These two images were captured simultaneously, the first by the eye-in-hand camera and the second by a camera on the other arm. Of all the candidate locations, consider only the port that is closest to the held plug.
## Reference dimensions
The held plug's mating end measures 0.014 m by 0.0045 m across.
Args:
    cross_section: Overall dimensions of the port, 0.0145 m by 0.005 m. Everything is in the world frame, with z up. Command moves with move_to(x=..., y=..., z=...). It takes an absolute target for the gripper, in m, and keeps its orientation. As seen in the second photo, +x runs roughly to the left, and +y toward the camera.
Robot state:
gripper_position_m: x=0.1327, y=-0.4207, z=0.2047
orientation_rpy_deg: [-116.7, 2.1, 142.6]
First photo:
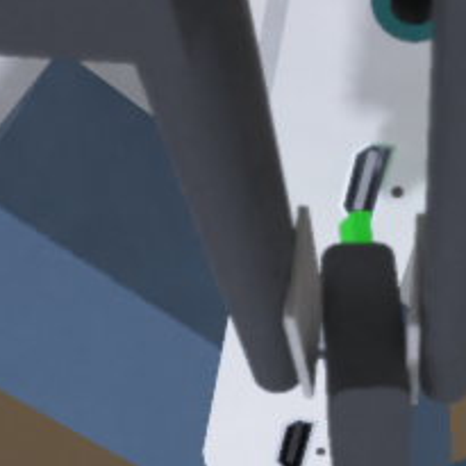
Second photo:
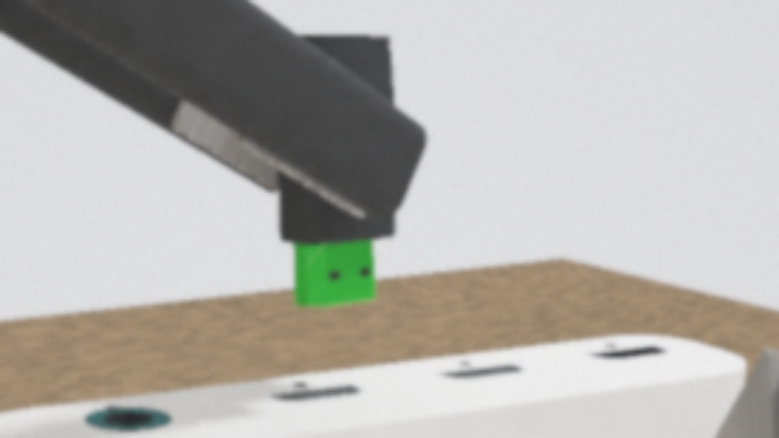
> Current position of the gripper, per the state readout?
x=0.1327, y=-0.4207, z=0.2047
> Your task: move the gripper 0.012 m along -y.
move_to(x=0.1327, y=-0.4327, z=0.2047)
